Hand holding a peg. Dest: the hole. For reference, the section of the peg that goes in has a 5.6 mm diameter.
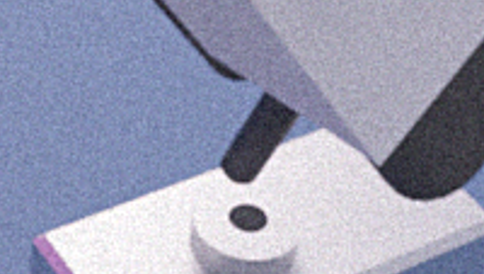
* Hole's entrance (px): (248, 218)
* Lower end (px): (239, 167)
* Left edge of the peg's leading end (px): (220, 160)
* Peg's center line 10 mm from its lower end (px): (266, 127)
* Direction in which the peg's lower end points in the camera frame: [-0.28, 0.35, 0.89]
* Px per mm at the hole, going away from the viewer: 5.1
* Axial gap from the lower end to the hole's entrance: 9 mm
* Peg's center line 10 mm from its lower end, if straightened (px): (251, 110)
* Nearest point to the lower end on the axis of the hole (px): (258, 171)
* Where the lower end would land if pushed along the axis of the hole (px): (230, 213)
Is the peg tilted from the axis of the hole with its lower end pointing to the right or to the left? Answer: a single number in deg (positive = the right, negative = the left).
-13.7
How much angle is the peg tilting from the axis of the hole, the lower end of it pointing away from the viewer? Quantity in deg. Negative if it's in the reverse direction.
+11.6
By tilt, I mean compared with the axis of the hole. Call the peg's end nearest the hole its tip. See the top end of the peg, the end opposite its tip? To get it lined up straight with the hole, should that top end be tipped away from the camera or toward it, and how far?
Away from the camera, 11.6 degrees.
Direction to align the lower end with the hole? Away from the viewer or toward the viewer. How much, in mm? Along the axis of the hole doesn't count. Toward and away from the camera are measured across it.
0 mm
